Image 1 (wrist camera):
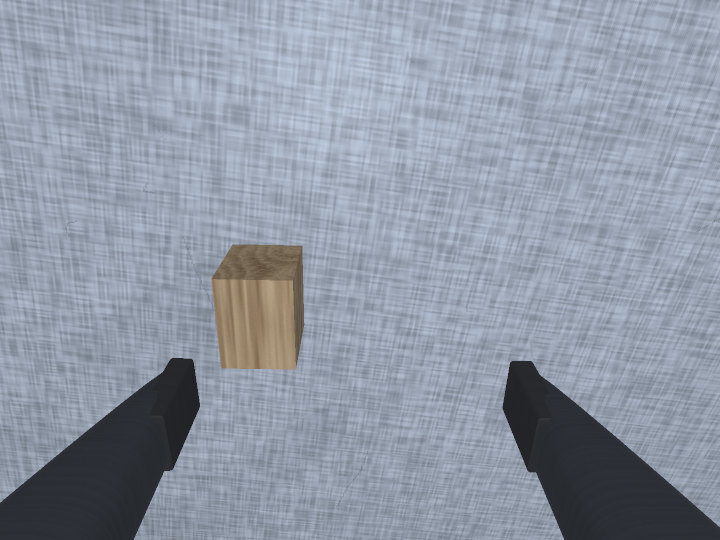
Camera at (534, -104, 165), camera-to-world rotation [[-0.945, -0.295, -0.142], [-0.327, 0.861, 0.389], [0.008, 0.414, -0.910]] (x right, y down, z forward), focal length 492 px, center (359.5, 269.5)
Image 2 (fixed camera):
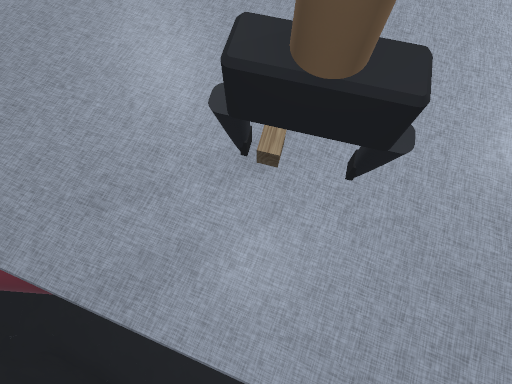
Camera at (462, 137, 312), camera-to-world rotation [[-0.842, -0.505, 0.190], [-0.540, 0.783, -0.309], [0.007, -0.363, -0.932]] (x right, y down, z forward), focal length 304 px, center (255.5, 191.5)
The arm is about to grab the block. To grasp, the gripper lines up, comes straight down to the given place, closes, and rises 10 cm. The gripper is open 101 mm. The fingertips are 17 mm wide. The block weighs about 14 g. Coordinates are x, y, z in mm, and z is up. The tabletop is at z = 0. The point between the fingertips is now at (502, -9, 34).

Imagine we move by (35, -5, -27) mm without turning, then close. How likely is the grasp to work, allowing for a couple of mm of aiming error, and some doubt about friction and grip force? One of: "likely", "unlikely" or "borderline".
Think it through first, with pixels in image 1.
Open fingertips: (127, 300) and (405, 303)
Their height above the table: 6 mm
Way in: clear.
The fingers overlap it by 23 mm from their tips.
Width at the pads: 24 mm
Once gripped, the pads press on it head-on.
Weight: about 14 g
Center of mass: (263, 304), 3 mm horizontally from the middle of where it's gripped
The pads can hold that.
Answer: likely
